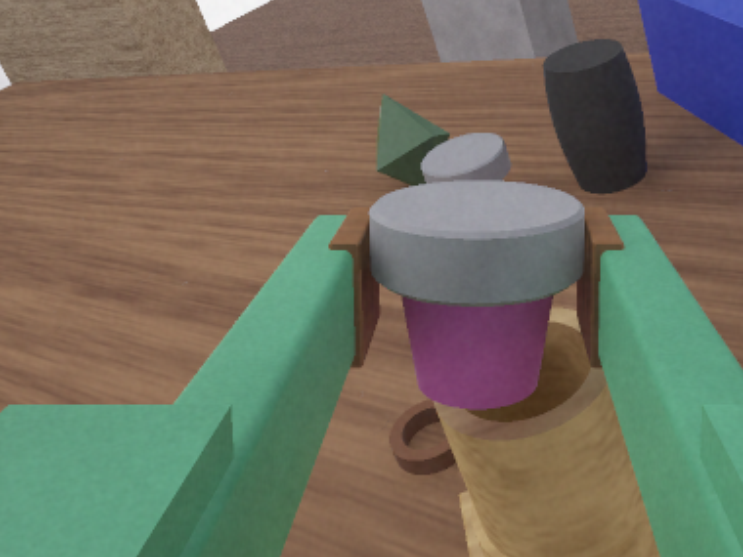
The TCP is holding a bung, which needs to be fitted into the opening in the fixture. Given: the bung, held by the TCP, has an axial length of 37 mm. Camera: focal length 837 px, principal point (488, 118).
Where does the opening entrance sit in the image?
(522, 367)
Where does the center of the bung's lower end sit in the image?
(477, 379)
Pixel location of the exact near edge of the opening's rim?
(540, 414)
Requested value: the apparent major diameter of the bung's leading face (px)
120
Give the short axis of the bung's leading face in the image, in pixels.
55
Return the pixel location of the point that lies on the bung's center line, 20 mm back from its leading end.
(477, 285)
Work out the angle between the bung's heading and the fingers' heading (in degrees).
90
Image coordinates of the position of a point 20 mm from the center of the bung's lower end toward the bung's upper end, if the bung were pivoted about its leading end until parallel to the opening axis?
(449, 300)
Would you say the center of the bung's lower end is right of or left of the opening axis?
Left
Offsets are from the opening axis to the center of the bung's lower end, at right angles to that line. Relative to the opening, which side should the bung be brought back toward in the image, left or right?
Right
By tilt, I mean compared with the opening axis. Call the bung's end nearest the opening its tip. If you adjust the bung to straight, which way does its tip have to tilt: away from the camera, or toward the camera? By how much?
Away from the camera, 12 degrees
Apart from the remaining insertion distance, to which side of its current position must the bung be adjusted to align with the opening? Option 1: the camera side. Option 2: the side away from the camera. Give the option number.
2
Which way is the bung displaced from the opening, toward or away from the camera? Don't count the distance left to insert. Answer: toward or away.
toward
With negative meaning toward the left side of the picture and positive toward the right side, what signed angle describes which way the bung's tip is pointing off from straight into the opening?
-18°
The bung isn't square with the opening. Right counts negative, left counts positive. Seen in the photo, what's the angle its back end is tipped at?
-18°
